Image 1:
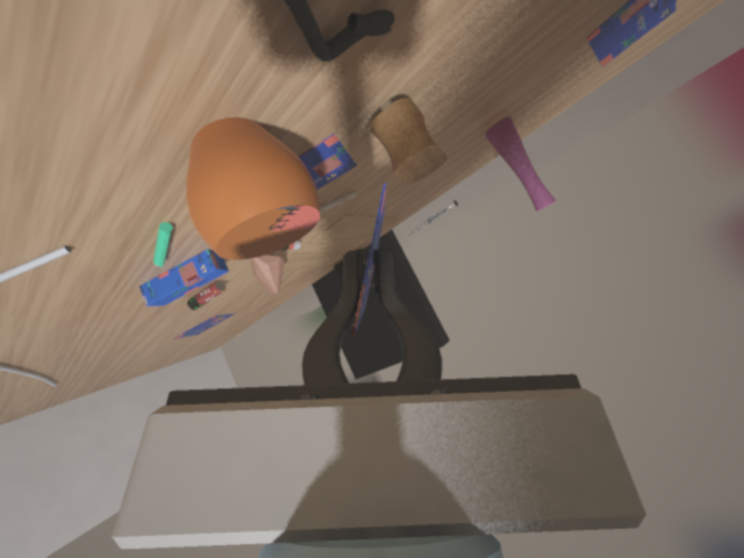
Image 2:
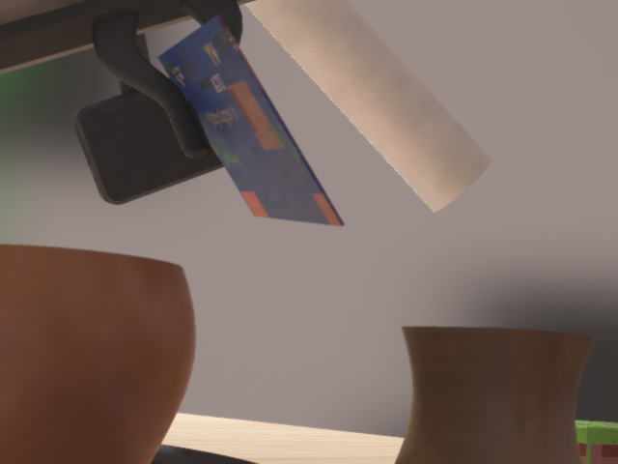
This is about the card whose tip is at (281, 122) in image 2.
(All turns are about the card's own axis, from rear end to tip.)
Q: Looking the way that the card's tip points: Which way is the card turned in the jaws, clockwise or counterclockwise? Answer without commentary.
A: clockwise

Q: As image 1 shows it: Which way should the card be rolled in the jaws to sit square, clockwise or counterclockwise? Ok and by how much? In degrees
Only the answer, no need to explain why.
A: 14.2° counterclockwise

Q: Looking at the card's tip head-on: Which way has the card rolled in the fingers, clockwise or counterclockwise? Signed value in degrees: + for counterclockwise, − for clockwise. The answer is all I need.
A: 14.2
